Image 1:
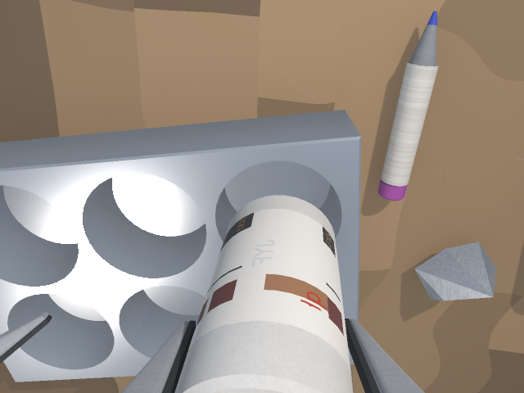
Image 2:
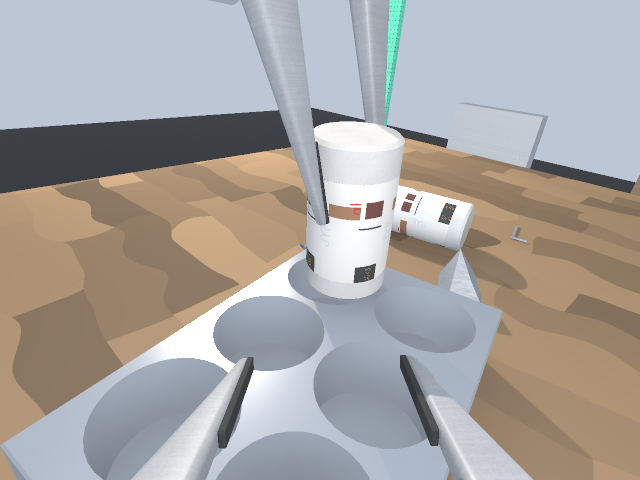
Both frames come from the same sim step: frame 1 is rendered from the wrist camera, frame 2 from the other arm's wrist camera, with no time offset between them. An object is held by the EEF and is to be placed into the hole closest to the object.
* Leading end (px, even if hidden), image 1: (280, 240)
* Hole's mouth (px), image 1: (278, 219)
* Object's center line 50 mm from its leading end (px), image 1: (272, 325)
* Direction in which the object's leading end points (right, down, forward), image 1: [0.10, -0.47, 0.88]
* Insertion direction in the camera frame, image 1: [0.02, -0.46, 0.89]
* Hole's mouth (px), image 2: (331, 277)
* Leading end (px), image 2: (344, 276)
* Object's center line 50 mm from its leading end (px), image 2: (350, 204)
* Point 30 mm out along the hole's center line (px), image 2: (336, 235)
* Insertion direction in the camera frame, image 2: [-0.08, 0.88, 0.46]
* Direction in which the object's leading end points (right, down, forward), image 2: [-0.04, 0.85, 0.52]
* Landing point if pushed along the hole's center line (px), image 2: (343, 282)
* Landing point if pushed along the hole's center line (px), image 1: (280, 235)
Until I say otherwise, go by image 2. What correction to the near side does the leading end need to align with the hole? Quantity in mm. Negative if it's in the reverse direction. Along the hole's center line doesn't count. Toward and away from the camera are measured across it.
-3.7
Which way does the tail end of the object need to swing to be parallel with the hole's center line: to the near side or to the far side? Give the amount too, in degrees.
Far side, 4°
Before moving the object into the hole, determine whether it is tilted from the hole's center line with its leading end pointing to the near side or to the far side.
Far side
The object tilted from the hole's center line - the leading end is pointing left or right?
Right
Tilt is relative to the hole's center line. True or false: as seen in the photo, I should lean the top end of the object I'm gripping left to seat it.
False
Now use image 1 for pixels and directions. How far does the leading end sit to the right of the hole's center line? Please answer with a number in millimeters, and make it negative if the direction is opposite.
0.7
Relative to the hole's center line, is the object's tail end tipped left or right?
Left
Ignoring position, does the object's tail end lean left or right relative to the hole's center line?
Left
